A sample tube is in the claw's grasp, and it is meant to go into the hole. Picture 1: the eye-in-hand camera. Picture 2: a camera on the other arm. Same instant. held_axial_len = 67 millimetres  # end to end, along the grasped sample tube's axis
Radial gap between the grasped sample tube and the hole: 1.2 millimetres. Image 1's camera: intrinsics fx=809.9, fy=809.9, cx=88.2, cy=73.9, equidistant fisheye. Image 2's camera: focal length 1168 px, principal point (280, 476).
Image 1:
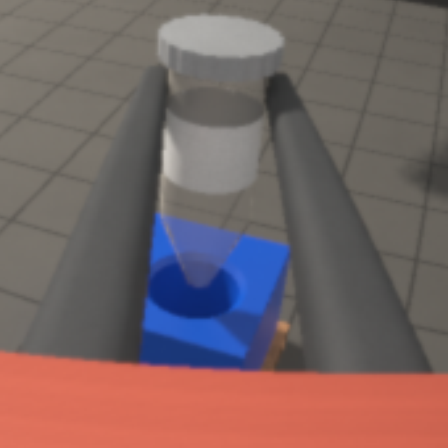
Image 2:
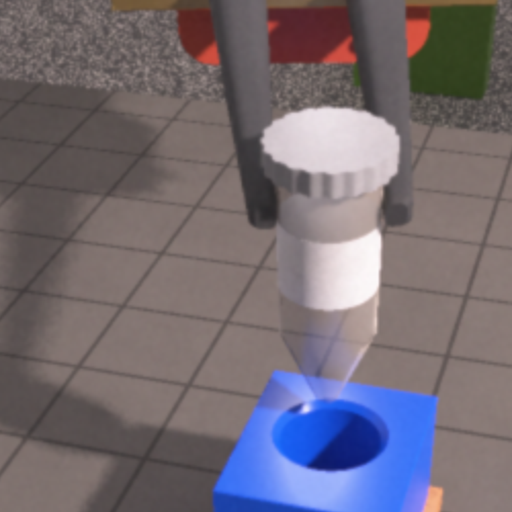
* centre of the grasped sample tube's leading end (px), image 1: (198, 280)
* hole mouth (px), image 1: (194, 283)
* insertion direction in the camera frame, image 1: [0.00, 0.90, 0.43]
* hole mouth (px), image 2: (330, 433)
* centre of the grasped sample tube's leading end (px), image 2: (326, 394)
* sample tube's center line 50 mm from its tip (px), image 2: (329, 212)
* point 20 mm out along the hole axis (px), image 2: (331, 365)
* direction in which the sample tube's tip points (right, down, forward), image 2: [0.02, 0.72, 0.69]
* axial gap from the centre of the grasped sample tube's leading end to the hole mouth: 0.0067 m
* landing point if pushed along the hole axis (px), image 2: (326, 417)
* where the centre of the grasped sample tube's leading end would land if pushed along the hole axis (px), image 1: (196, 300)
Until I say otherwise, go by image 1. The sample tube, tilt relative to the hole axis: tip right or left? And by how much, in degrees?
left, 0.3 degrees
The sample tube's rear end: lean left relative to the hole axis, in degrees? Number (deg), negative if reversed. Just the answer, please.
-0.3
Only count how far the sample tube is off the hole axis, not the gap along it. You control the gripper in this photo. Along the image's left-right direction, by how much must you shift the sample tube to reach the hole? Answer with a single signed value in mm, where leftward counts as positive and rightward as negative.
+0.9 mm
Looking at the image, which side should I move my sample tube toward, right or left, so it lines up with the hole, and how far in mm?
Left, 0.9 mm
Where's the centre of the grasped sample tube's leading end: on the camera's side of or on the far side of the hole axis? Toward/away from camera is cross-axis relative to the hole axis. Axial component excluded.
camera's side
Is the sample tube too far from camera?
No
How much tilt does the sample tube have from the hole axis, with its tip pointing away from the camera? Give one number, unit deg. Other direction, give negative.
-3.1
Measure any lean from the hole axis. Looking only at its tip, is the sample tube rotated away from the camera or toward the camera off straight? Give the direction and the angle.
Toward the camera, 3.1°
